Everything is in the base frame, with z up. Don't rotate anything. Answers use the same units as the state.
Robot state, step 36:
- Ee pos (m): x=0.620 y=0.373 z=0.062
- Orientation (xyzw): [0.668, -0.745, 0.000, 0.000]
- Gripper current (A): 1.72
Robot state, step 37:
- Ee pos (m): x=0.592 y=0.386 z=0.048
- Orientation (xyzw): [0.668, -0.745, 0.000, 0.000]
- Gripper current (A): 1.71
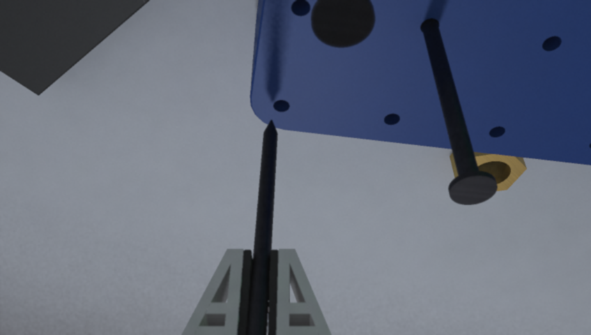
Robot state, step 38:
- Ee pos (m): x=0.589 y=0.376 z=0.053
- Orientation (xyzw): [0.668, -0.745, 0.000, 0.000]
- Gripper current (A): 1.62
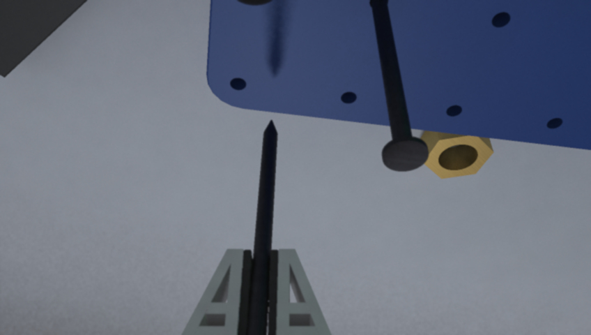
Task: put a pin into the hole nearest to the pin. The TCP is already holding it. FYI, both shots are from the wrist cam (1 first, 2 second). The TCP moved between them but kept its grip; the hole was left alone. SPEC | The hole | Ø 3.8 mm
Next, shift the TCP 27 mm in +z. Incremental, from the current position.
x=0.000 y=0.000 z=0.027
